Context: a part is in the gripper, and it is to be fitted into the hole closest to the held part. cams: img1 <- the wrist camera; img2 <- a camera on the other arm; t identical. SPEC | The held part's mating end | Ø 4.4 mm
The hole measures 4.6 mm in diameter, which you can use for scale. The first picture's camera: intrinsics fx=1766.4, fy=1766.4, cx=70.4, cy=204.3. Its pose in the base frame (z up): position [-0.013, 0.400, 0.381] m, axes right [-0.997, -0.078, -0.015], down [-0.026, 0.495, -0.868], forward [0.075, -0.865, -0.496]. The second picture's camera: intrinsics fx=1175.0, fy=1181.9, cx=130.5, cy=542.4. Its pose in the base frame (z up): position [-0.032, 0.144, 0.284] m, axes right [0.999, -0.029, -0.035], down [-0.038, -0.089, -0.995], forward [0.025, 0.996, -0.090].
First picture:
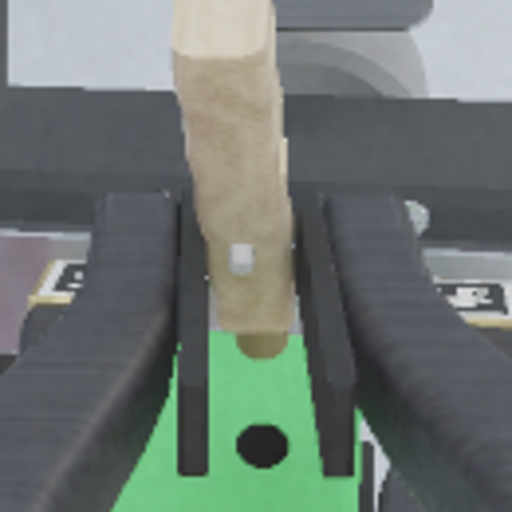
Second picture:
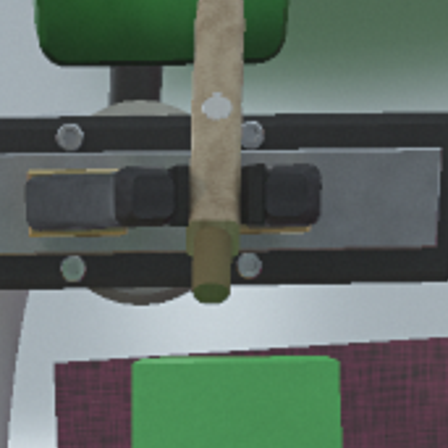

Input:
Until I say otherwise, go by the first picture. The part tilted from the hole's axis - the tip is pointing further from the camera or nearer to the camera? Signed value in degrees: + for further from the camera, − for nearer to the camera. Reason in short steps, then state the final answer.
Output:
If it were straight, the part would be seen about 36° from end-on
It's seen about 27° from end-on
Its tail end leans 36 - 27 = 9° nearer to the camera, so its tip points further from the camera
So: 9
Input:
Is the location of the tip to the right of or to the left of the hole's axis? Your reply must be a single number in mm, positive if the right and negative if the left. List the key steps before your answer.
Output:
Tip at x=261, y=337, hole at x=262, y=445
Gap along the axis ≈ 11.5 mm
Pushed straight in, it lands at x=263, y=415
Its miss has a component of 1.5 px to the right
Scale that way ≈ 11.71 px/mm
Offset = 1.5 / 11.71 = 0.1 mm
So: 0.1
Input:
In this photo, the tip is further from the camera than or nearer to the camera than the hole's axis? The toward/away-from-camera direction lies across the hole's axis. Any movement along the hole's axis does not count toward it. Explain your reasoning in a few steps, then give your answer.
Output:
The first picture: tip at x=261, y=337, hole at x=262, y=445
The second picture: tip at x=211, y=293, hole at x=210, y=398
Let g be the gap along the axis, d the offset away from the first picture's camera, and s the offset to the right in the first picture
s ≈ 0.1 mm
In the first picture it looks 8.7 mm out along the axis: 0.53 g + 0.85 d = 8.7
In the second picture it looks 11.8 mm out along the axis: 0.93 g + 0.38 d + 0.04 s = 11.8
Solving: g = 11.4 mm, d = 3.1 mm
So: Further
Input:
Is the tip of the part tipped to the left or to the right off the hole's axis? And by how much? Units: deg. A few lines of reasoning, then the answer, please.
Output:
Tip at x=261, y=337
30 mm back along its center line: x=235, y=136
If it were straight, that would be at x=257, y=81
The difference has a component of 22.4 px to the left
At about 14.81 px/mm, that's 22.4 / 14.81 = 1.5 mm
Its tail end leans asin(1.5 / 30) = 3° that way, so its tip points to the right
So: Right, 3°
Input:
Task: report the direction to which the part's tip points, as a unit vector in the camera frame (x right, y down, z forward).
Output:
[0.15, 0.51, 0.84]
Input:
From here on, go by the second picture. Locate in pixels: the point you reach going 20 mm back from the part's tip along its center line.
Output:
x=215, y=156
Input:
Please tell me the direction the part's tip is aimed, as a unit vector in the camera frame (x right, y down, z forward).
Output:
[-0.06, 0.91, -0.41]
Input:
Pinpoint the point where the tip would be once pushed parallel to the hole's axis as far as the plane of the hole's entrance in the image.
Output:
x=211, y=388
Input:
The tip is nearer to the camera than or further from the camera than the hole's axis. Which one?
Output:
Nearer
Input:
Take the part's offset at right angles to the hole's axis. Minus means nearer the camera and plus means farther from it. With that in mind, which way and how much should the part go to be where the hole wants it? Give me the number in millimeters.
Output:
+3.0 mm
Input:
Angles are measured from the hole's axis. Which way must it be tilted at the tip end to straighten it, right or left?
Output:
right
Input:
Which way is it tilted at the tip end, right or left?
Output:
left
